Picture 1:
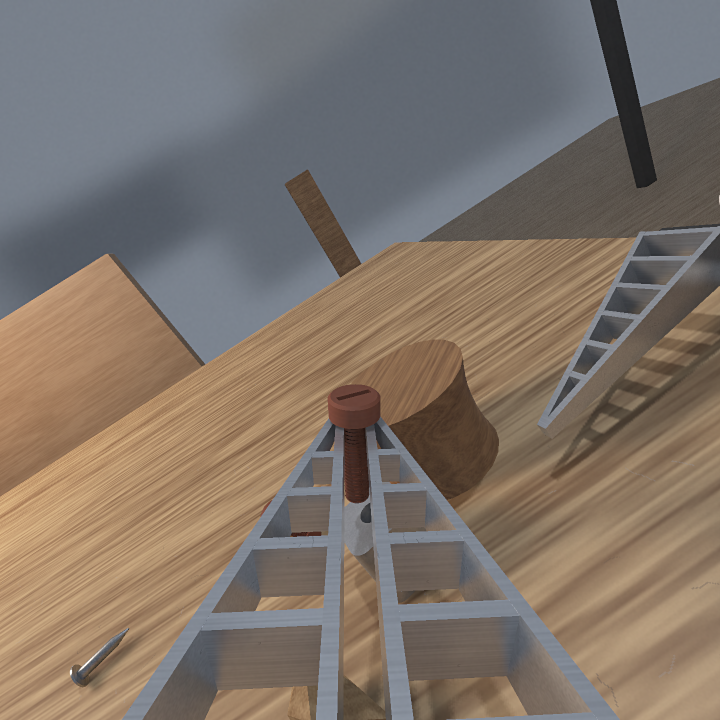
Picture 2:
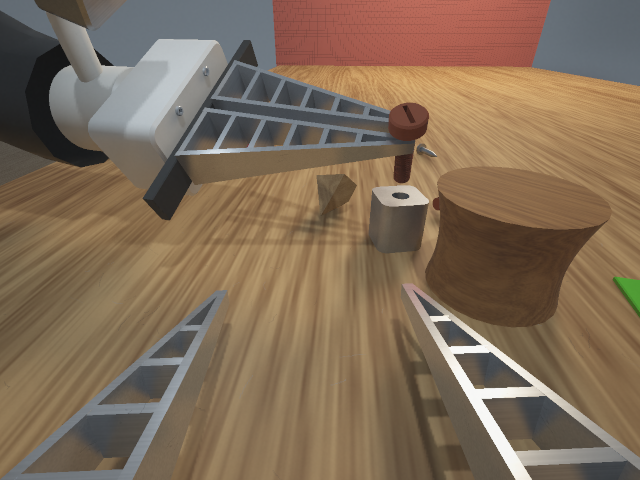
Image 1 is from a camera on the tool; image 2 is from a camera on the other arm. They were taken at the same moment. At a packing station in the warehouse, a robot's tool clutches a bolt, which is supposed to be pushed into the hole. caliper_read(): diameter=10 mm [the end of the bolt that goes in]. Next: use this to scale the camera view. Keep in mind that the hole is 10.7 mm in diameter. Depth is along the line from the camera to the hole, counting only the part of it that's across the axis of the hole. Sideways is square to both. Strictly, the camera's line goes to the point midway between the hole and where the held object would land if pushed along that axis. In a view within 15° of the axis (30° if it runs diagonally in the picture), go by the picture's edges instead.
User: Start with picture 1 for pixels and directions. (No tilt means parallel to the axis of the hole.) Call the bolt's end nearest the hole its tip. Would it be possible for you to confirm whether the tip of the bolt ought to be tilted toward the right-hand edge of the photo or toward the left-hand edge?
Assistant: It ought to be tilted toward the right-hand edge.

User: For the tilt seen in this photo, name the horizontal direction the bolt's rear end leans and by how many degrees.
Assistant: Right, 26°
